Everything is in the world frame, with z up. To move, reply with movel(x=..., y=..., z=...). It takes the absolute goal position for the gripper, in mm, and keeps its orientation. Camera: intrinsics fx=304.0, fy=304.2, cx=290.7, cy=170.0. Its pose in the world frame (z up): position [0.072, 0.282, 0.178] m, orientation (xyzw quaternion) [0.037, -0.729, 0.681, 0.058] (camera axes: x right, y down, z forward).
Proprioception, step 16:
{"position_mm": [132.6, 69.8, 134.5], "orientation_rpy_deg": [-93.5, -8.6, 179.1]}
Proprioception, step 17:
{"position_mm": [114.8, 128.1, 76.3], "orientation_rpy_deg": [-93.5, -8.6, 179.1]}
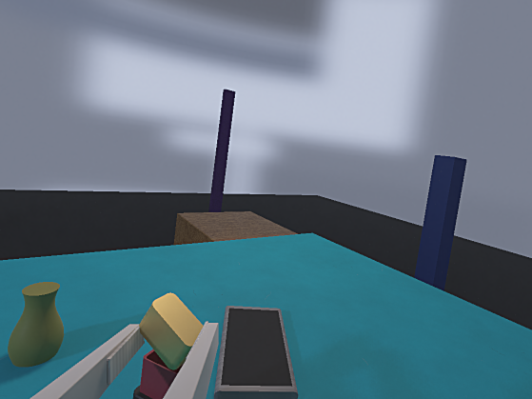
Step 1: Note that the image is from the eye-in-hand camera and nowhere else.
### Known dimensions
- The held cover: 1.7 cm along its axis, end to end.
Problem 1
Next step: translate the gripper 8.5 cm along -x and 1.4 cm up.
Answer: movel(x=29.8, y=128.1, z=90.3)
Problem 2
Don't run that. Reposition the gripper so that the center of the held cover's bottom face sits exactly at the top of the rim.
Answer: movel(x=112.3, y=124.9, z=64.1)
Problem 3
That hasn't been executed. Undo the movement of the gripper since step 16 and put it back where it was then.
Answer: movel(x=132.6, y=69.8, z=134.5)
